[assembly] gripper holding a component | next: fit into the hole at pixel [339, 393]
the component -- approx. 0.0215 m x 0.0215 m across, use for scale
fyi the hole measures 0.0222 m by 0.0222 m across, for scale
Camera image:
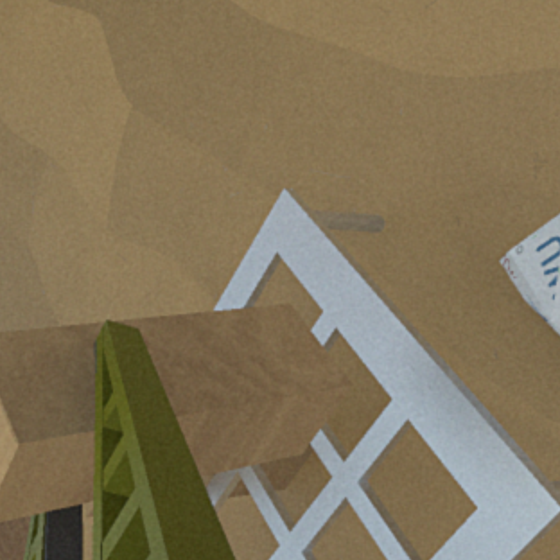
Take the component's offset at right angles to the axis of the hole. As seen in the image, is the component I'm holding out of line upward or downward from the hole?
upward

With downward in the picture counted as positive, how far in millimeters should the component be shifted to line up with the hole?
+4 mm

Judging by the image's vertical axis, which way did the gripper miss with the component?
Up

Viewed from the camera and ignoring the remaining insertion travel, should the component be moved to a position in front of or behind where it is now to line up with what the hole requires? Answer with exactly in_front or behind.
behind

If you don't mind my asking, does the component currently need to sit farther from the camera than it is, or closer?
farther

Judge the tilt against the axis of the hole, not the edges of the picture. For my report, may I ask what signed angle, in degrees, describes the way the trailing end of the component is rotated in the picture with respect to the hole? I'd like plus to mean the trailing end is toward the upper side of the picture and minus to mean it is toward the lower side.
-4°

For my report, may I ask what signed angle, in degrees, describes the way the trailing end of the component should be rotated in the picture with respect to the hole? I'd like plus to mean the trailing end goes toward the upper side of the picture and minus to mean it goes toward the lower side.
+4°
